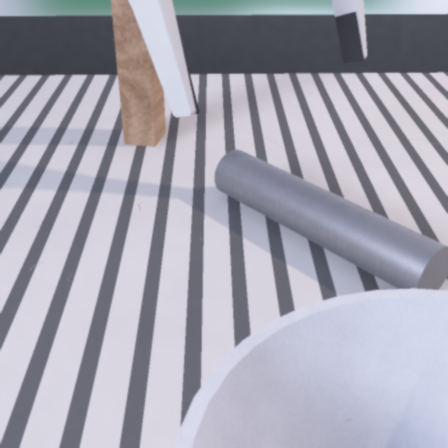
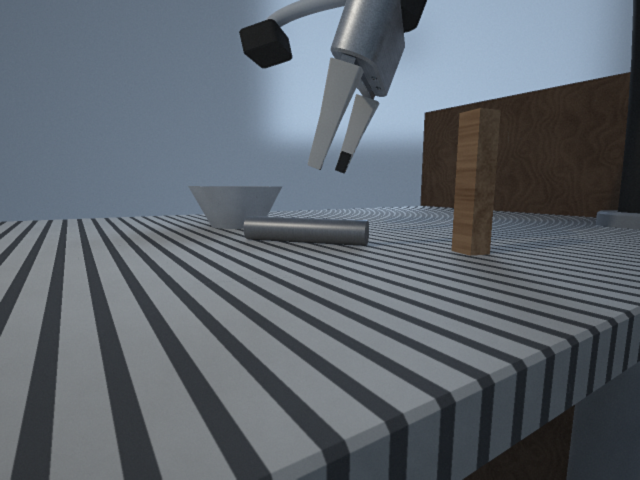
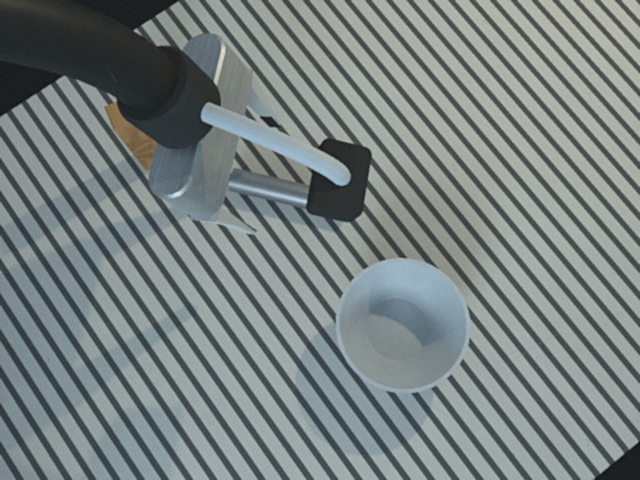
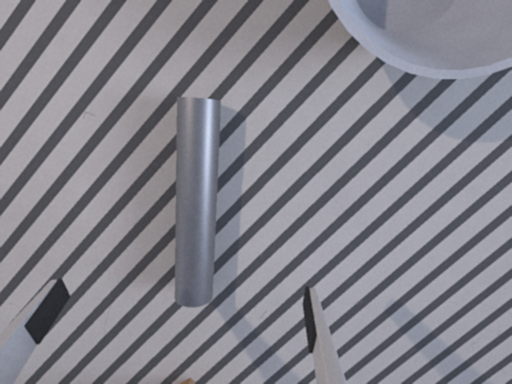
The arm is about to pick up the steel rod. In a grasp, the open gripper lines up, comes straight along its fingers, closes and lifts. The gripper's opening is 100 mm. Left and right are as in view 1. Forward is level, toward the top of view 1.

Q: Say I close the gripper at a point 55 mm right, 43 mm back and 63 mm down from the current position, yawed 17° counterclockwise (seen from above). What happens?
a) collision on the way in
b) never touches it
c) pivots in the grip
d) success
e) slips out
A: c
